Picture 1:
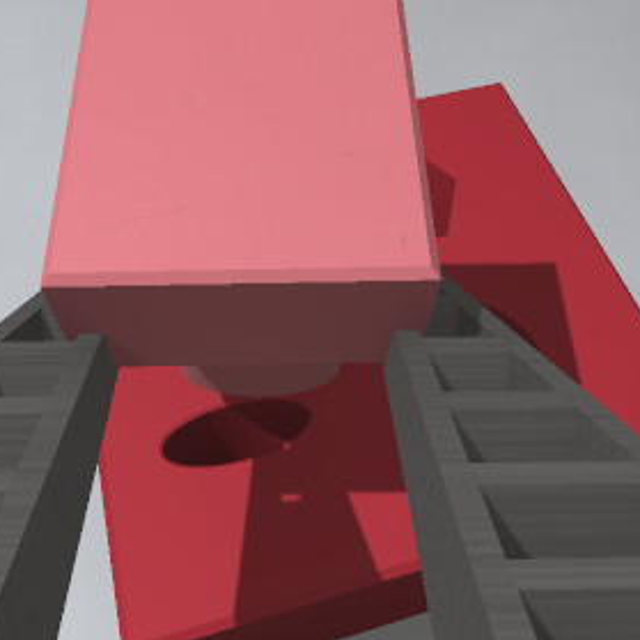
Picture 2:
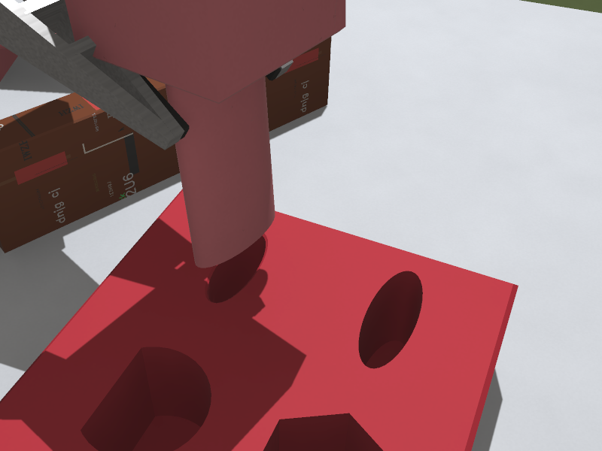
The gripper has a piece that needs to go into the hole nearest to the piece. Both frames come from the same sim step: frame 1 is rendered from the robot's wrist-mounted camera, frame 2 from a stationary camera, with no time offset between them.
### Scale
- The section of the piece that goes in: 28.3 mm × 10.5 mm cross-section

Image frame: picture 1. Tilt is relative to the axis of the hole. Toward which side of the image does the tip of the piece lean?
Right

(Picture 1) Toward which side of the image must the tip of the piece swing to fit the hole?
Left

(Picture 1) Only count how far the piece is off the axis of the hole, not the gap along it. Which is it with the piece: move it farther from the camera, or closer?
Move it closer to the camera, 4.2 mm.

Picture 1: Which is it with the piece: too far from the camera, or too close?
Too far from the camera, 4.2 mm.

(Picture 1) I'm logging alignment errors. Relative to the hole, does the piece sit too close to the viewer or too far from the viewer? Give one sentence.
It sits too far from the viewer.

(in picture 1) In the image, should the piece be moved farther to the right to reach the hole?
No

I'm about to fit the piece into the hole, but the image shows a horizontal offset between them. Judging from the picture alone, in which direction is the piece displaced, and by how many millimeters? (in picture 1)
Right, 4.6 mm.

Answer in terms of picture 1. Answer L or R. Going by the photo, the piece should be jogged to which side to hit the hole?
L

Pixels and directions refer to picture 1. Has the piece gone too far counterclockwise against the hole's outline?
No

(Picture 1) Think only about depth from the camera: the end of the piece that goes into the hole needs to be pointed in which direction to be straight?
Toward the camera

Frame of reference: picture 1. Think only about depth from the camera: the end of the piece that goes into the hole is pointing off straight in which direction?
Away from the camera

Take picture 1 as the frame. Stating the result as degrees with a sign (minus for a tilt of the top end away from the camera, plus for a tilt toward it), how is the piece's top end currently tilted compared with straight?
+6°
